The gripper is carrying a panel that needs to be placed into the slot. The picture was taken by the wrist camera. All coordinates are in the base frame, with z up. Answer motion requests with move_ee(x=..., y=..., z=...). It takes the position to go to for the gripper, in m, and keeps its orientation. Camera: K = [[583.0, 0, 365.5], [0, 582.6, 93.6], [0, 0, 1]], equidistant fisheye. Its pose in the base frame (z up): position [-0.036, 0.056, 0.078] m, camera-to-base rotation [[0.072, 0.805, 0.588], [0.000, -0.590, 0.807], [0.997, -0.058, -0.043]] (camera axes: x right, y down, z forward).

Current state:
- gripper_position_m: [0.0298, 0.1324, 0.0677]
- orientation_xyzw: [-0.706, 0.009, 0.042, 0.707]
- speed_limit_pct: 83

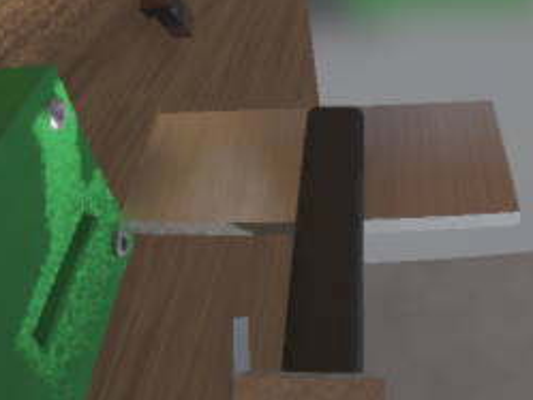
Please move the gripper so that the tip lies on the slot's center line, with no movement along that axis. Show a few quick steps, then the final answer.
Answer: Now at [0.0298, 0.1324, 0.0677]
Move by [0.0005, -0.0227, 0.0000]
x: 0.0298 + 0.0005 = 0.0303
y: 0.1324 - 0.0227 = 0.1097
z: 0.0677 + 0.0000 = 0.0677
Answer: move_ee(x=0.0303, y=0.1097, z=0.0677)
